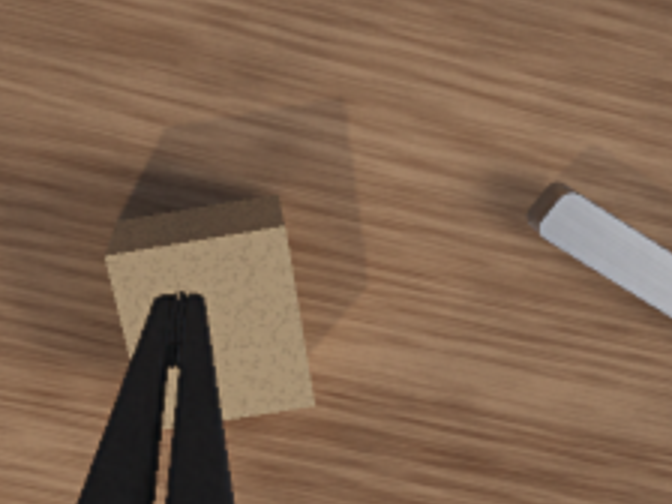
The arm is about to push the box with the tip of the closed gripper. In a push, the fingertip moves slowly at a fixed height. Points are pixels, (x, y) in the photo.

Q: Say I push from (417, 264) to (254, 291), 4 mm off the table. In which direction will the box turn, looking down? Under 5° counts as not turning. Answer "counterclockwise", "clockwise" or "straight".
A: straight
